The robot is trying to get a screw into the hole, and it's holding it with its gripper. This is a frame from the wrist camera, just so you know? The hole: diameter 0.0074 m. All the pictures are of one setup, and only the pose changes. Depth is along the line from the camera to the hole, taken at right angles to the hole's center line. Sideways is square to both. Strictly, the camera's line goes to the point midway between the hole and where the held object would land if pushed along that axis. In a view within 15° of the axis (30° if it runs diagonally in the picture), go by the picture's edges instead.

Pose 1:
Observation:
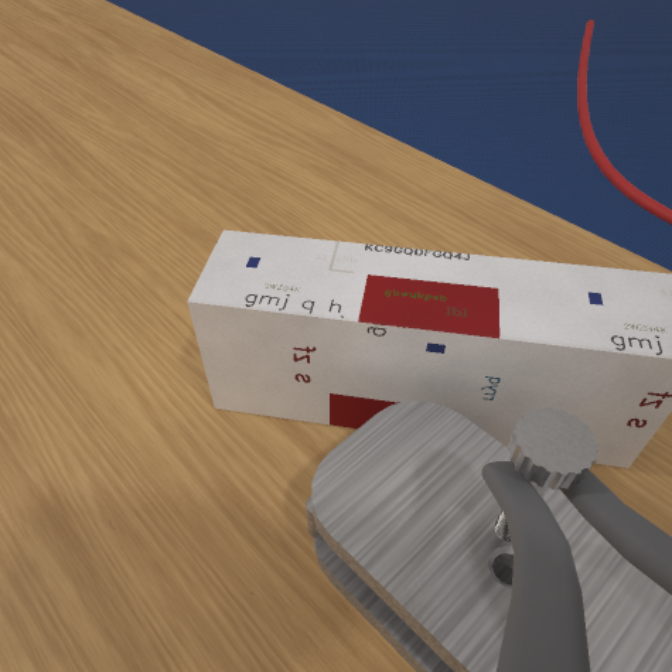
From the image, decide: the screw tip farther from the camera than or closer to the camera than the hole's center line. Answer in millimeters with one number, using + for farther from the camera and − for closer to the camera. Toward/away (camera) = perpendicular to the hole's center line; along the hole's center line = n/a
6.0

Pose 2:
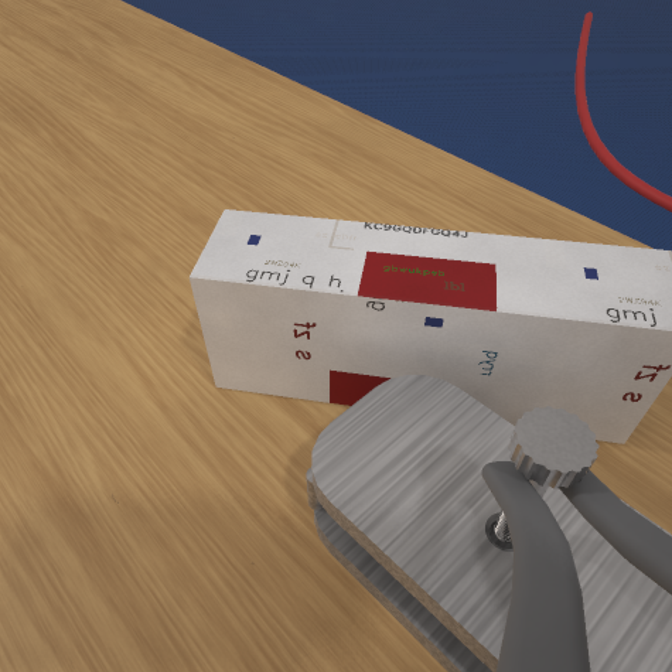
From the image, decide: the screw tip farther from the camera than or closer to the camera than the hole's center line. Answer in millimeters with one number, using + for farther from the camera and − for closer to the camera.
0.0

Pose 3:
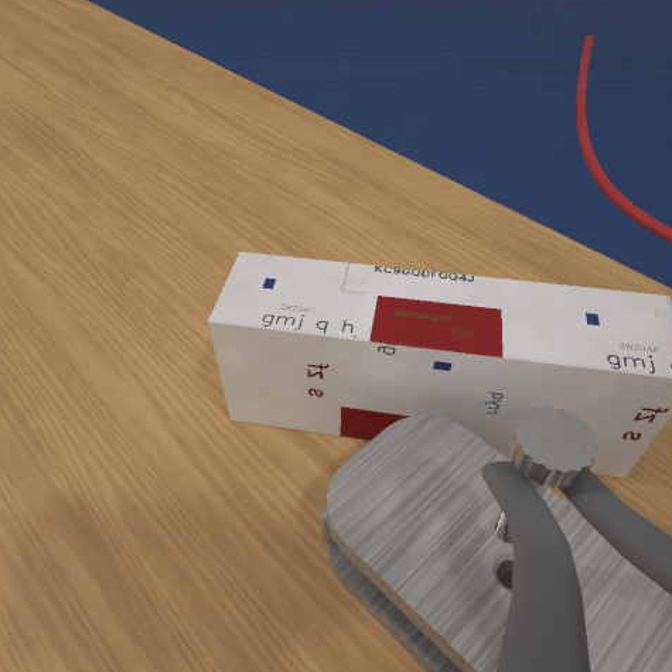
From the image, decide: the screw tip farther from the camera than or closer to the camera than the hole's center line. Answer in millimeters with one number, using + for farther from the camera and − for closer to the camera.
1.1
